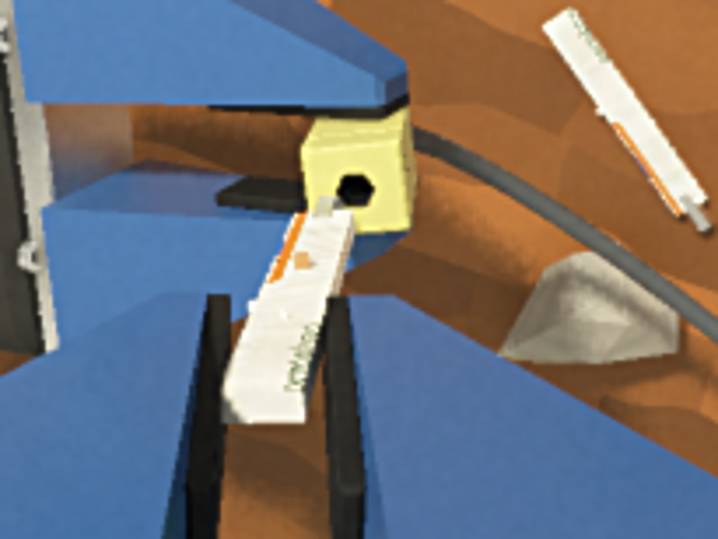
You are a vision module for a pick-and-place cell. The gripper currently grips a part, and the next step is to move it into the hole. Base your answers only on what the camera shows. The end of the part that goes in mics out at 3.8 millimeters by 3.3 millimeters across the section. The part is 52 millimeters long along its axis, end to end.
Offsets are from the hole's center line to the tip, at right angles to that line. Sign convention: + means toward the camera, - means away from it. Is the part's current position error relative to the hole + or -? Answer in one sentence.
The error is -.
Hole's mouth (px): x=355, y=190
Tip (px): x=329, y=208
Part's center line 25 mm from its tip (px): x=303, y=283
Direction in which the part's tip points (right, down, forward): [0.19, -0.27, 0.94]
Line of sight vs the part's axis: 18°
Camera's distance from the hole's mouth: 13.8 cm
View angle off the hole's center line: 17°
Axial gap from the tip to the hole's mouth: 1 mm
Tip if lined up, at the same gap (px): x=354, y=193
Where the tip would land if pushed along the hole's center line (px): x=330, y=205
